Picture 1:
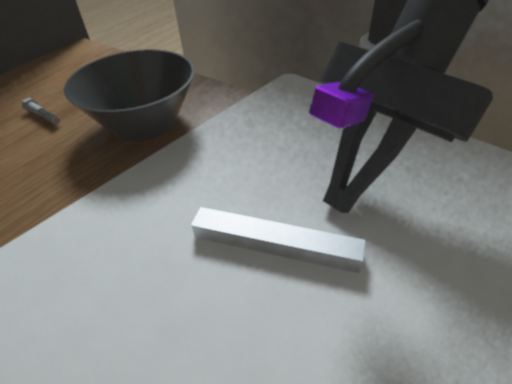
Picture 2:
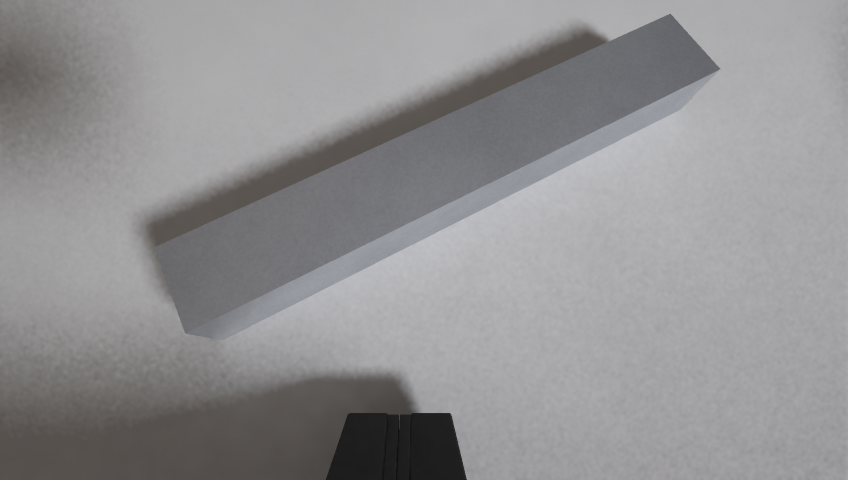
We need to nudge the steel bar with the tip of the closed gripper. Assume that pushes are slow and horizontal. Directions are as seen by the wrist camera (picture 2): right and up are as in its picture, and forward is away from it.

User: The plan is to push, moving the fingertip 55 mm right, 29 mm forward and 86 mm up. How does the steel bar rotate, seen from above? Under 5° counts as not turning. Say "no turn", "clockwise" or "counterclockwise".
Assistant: counterclockwise
